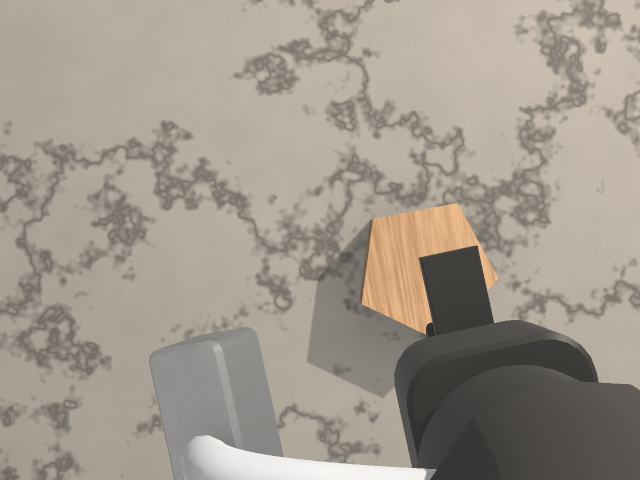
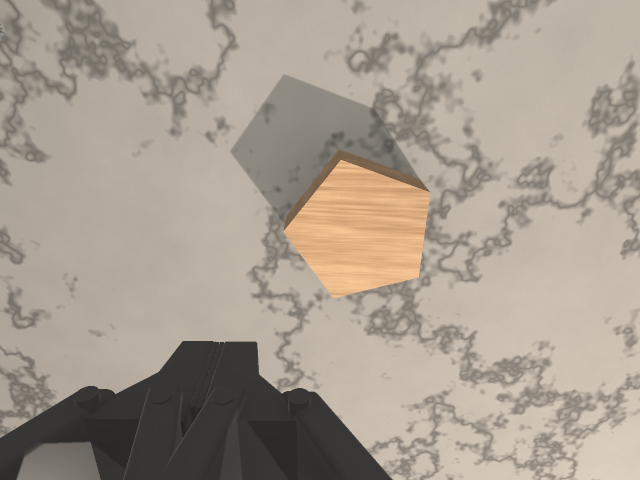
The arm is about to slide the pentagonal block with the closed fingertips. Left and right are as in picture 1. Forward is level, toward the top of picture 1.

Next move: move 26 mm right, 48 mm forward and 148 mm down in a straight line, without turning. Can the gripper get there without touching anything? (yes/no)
no
